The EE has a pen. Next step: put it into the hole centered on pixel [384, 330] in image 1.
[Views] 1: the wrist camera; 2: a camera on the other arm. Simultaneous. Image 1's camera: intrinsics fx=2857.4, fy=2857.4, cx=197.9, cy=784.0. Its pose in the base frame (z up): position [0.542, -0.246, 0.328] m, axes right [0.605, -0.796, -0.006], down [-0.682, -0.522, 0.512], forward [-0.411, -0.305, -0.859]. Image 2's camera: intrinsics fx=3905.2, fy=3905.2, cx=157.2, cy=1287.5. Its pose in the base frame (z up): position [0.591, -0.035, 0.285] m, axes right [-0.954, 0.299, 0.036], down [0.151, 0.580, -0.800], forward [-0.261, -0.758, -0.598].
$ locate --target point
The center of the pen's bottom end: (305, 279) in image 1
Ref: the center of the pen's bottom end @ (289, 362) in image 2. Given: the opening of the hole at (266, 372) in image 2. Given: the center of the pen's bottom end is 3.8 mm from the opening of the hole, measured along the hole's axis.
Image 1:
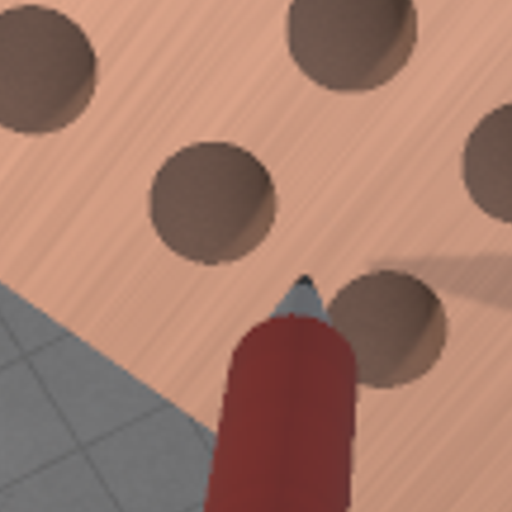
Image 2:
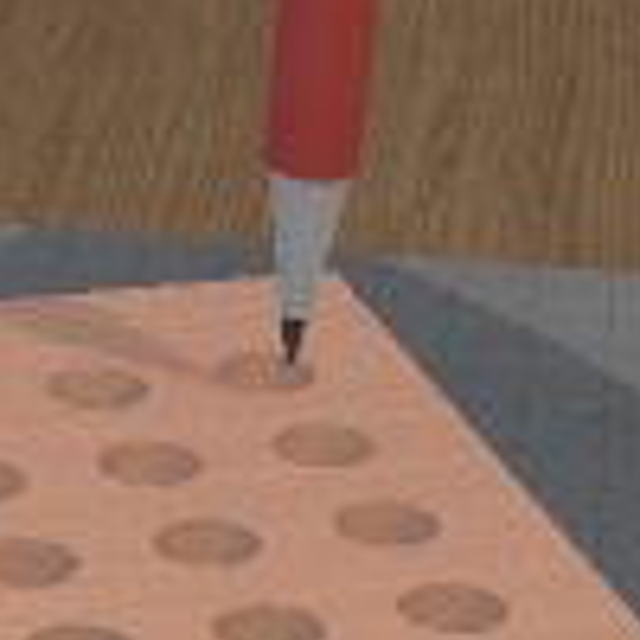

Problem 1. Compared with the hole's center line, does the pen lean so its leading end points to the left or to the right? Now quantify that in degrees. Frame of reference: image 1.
4 degrees right

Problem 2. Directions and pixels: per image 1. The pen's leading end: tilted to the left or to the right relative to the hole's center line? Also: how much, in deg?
4 degrees right

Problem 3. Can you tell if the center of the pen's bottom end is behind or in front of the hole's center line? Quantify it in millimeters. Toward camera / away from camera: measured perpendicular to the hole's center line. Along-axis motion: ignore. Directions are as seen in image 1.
5 mm in front

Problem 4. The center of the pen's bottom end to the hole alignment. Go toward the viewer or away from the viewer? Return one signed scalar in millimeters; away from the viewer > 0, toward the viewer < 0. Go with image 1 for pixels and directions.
5

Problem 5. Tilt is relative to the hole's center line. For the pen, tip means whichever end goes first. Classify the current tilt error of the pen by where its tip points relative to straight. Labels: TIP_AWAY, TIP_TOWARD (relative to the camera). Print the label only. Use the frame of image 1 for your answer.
TIP_AWAY

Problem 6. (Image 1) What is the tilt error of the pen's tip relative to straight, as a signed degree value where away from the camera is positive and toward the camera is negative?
+2°

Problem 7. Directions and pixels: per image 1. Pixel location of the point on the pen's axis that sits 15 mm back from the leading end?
(293, 373)

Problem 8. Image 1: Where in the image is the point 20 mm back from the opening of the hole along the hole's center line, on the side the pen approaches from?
(403, 468)

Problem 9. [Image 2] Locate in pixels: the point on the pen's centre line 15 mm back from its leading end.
(311, 166)

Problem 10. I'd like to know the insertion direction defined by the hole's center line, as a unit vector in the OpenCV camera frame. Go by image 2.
[-0.04, 0.80, 0.60]

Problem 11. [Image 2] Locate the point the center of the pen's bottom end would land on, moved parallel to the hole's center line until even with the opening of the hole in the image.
(286, 410)

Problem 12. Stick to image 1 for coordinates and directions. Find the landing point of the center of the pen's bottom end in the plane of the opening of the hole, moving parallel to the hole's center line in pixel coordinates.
(303, 256)

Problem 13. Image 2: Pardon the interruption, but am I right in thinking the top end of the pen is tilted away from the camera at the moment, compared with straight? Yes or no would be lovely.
No

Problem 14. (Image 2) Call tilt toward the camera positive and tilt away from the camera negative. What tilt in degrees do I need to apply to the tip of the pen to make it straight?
+3°
